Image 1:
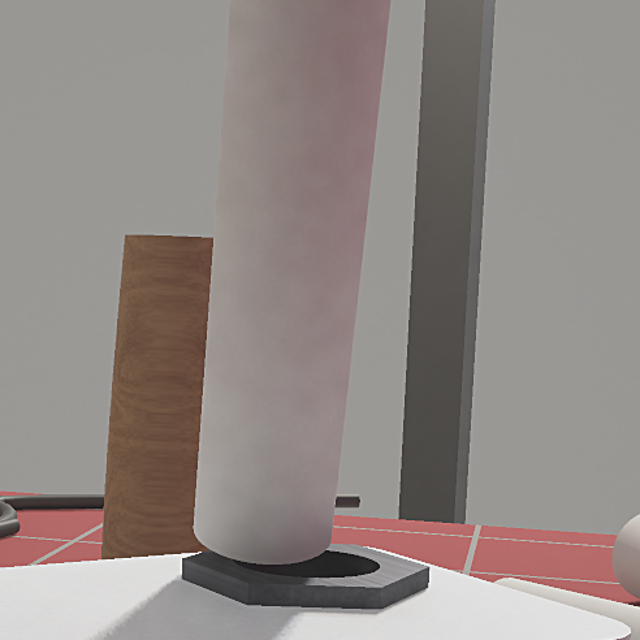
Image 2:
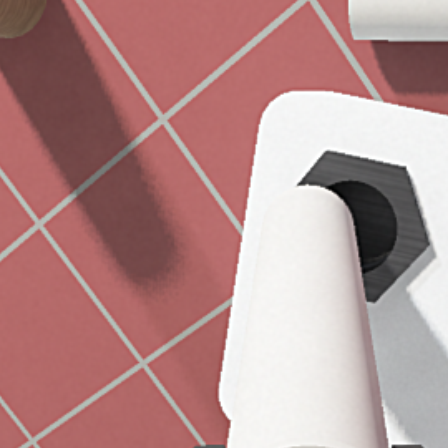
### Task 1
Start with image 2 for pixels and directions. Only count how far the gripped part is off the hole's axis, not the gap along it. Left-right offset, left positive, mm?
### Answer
9.4 mm
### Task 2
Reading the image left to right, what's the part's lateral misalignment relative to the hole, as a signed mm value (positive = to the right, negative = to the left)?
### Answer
-9.4 mm
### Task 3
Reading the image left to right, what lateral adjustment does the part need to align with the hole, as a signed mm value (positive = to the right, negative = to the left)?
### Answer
+9.4 mm
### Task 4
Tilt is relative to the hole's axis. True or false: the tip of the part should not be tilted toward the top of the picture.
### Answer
True
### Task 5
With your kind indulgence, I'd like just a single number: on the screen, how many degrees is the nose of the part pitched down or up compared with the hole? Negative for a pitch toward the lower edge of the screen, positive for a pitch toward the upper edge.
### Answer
+9°
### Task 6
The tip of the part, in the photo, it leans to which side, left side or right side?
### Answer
left
